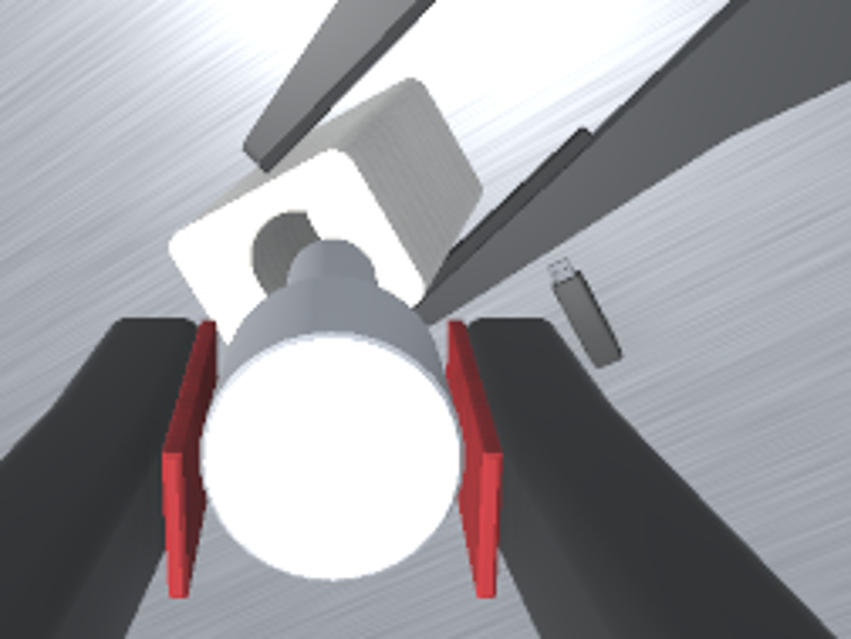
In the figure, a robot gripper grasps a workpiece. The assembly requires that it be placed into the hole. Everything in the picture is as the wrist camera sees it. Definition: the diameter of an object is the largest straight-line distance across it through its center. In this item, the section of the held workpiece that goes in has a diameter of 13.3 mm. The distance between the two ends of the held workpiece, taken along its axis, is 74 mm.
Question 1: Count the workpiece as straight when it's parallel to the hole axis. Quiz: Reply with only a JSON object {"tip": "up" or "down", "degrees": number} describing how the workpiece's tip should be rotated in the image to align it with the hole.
{"tip": "up", "degrees": 9}
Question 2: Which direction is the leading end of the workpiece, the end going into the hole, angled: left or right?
left
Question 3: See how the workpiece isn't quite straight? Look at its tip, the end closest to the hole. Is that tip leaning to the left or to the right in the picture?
Left
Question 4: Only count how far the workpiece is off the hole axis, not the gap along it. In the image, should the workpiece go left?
Yes
